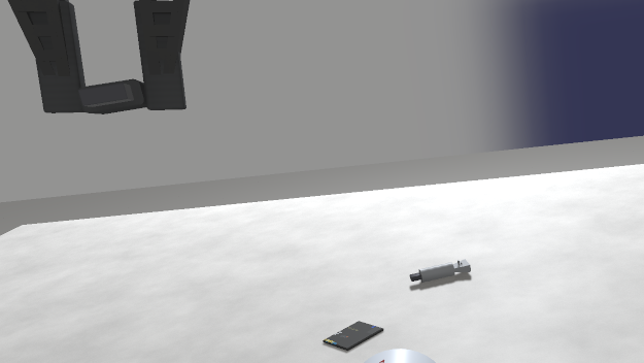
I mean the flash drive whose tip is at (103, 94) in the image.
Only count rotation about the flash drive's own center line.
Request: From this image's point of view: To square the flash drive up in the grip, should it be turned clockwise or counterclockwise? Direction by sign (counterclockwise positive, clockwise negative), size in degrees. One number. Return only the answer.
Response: -8

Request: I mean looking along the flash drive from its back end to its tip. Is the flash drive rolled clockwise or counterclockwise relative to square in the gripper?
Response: Clockwise
